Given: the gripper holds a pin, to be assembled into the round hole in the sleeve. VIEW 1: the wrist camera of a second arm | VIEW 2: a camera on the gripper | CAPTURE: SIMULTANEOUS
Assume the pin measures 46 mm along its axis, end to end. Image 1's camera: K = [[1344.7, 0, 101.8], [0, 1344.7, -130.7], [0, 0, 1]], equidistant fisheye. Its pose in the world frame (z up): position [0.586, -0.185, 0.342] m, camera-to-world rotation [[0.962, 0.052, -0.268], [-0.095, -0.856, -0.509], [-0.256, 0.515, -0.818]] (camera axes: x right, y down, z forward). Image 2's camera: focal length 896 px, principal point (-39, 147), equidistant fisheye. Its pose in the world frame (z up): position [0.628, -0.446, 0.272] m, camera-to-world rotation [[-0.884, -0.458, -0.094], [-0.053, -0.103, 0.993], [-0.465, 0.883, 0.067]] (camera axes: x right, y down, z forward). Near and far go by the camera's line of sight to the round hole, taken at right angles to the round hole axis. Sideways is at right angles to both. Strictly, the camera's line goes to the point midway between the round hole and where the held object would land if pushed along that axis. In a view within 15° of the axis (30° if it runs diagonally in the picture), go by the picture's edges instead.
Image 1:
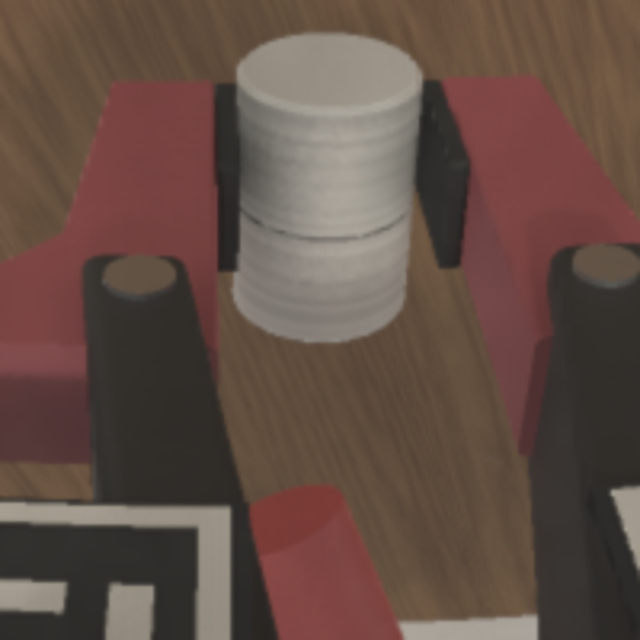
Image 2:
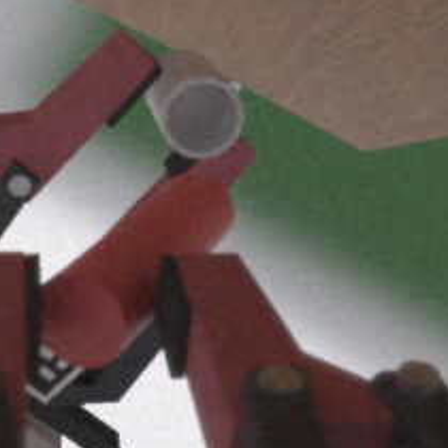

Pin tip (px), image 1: (277, 520)
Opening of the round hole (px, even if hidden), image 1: (318, 294)
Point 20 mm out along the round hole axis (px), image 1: (308, 449)
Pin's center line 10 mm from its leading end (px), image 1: (314, 601)
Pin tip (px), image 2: (197, 209)
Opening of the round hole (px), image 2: (202, 118)
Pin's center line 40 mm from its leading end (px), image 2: (97, 304)
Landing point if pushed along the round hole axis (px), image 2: (178, 169)
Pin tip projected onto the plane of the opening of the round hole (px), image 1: (287, 361)

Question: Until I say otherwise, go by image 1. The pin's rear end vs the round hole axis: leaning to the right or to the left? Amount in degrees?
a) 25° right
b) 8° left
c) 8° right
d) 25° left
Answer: a

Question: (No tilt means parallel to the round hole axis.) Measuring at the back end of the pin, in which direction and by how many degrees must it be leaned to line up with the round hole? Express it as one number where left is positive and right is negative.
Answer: +25°

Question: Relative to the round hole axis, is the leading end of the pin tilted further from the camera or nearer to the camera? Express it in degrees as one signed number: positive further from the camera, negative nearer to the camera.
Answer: 17

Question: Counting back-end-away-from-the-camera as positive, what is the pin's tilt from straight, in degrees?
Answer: -17 degrees

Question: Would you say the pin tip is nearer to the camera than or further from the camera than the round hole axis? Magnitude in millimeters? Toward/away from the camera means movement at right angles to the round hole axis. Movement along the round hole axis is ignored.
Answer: Nearer, 10.7 mm

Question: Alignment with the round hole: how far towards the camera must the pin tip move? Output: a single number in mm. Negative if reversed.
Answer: -10.7
